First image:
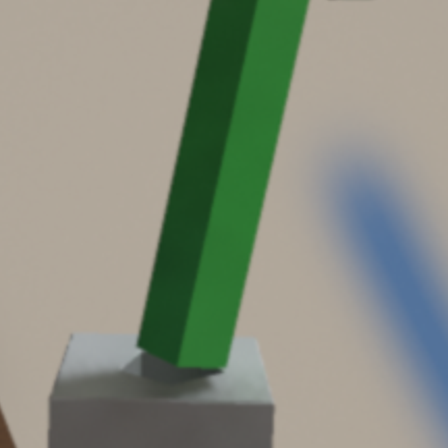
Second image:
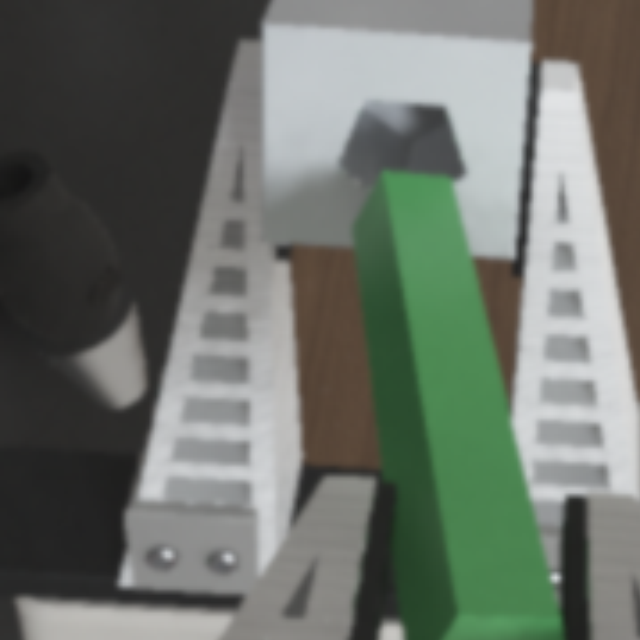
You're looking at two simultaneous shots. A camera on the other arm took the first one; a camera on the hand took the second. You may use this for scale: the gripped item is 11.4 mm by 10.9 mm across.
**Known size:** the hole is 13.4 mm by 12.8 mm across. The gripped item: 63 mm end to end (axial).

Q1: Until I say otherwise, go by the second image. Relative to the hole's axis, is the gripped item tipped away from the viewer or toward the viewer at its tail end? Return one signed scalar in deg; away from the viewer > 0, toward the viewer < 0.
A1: -3.5
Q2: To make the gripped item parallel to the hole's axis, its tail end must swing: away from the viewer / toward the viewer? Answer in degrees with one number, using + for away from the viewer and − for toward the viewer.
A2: 3.5
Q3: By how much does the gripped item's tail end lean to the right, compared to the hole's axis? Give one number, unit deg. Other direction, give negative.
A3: 10.0
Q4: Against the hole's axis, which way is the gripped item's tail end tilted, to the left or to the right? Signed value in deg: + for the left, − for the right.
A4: -10.0
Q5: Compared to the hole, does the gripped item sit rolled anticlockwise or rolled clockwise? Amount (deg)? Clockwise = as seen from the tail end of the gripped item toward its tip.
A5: Clockwise, 7.2°
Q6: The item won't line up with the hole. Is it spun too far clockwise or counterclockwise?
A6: It's spun 7.2° too far clockwise.
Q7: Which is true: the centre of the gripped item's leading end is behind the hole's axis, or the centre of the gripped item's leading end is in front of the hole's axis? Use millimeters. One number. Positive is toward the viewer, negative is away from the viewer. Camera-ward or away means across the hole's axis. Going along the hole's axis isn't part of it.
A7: -5
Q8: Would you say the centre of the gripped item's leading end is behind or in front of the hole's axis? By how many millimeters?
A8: Behind, 5 mm
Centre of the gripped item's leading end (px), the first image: (182, 353)
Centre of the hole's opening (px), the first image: (171, 365)
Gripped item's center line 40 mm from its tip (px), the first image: (252, 36)
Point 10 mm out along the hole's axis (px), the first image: (173, 291)
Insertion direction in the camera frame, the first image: [-0.04, 0.99, 0.16]
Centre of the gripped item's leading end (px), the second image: (409, 215)
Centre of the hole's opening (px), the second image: (402, 152)
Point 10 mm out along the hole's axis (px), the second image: (393, 202)
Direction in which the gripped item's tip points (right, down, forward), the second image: [-0.18, -0.39, 0.90]
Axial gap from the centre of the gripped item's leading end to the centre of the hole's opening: 3 mm
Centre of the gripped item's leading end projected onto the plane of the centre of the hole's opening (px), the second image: (412, 198)
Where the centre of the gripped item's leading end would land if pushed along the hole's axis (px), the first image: (181, 380)
